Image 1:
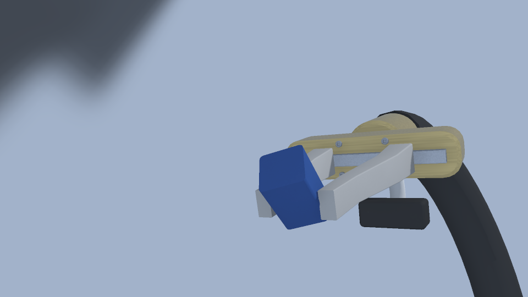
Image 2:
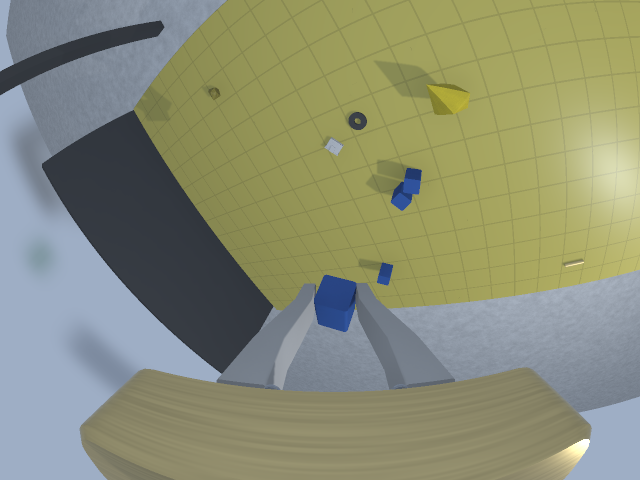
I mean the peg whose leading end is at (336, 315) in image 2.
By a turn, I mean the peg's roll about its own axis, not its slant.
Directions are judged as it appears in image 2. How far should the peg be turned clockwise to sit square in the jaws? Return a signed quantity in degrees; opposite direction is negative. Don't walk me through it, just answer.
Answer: -18
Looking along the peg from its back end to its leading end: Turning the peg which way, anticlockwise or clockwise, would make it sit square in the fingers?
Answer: anticlockwise
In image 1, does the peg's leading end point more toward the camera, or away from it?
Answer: toward
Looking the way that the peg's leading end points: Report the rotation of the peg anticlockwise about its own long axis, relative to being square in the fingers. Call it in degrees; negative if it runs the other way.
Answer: -18
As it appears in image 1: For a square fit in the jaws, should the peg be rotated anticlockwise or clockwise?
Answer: clockwise
